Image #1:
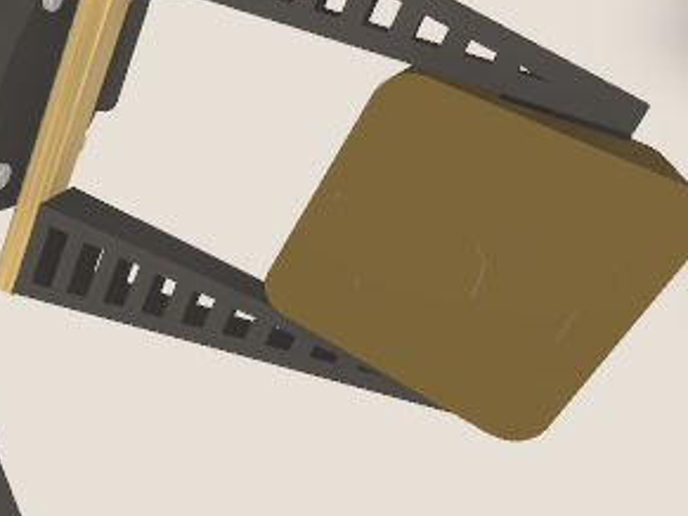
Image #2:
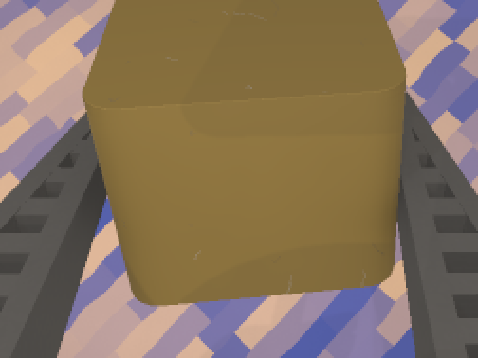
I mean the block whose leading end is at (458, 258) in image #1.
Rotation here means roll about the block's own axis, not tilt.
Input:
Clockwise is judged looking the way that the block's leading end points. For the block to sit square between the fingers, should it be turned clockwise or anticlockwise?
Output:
clockwise
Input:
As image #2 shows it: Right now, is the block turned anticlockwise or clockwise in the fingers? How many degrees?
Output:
4.8° anticlockwise
